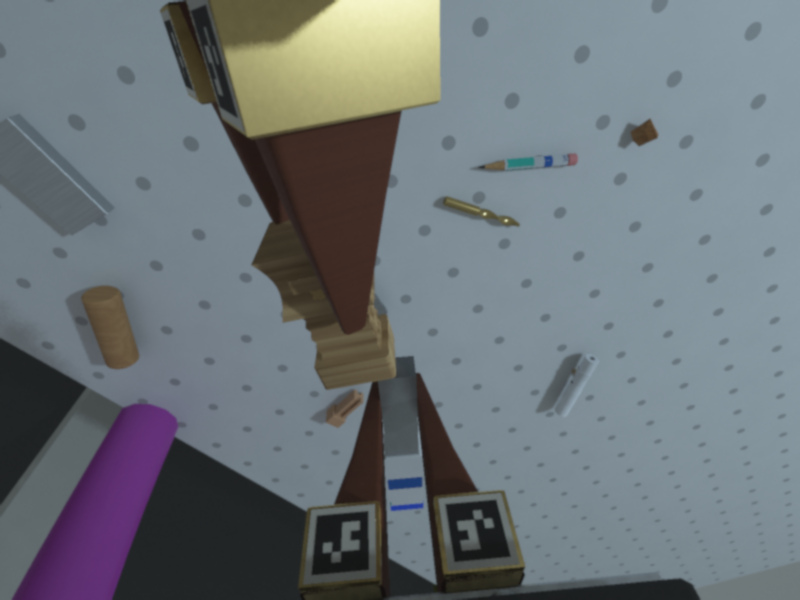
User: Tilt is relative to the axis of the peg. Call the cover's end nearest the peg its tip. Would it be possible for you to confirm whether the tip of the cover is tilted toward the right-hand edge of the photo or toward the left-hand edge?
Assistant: It is tilted toward the right-hand edge.
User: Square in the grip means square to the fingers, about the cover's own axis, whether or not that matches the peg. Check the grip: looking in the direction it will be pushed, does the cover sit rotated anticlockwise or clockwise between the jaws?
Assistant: It sits rotated clockwise between the jaws.
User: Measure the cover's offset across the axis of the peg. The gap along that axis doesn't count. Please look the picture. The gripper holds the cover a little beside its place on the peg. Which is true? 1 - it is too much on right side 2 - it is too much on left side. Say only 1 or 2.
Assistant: 2
